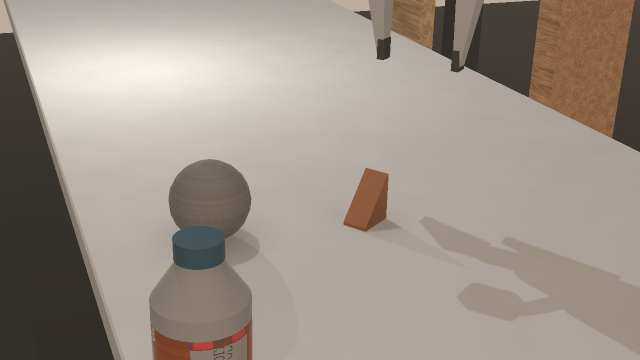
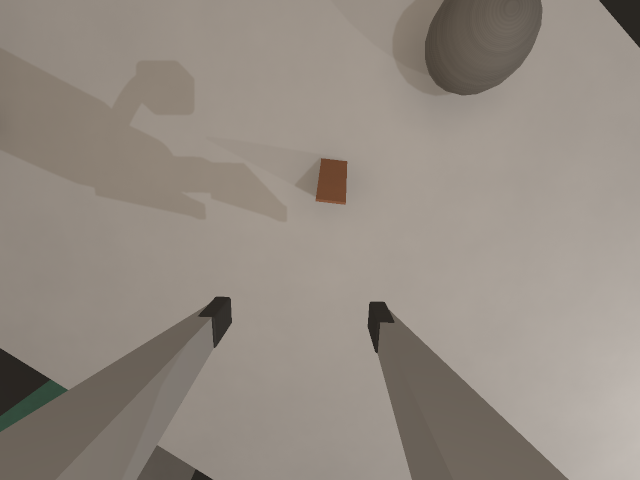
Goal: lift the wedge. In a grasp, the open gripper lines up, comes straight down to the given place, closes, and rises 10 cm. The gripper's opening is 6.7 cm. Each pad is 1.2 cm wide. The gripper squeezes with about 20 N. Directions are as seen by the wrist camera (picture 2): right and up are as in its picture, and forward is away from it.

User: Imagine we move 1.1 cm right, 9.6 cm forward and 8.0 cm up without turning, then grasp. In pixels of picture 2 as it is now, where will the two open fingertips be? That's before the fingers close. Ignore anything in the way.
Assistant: [282, 186] and [360, 189]

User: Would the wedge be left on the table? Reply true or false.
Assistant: false
